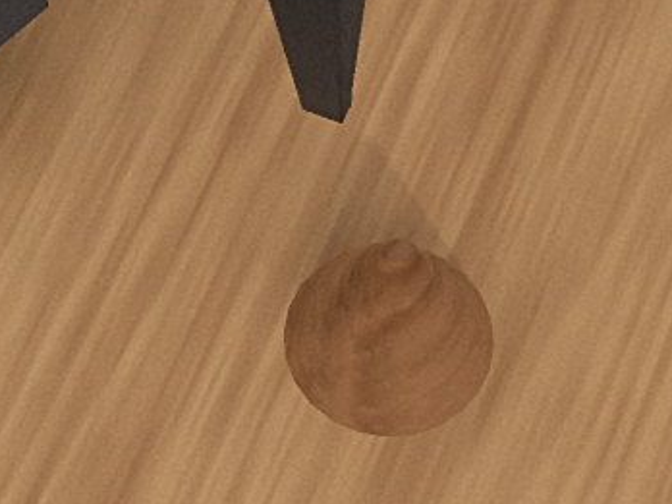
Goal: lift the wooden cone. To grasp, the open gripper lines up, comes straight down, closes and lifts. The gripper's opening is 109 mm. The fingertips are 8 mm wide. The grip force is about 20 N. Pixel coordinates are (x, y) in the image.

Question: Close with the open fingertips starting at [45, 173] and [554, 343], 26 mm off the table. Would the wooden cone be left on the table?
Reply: No.
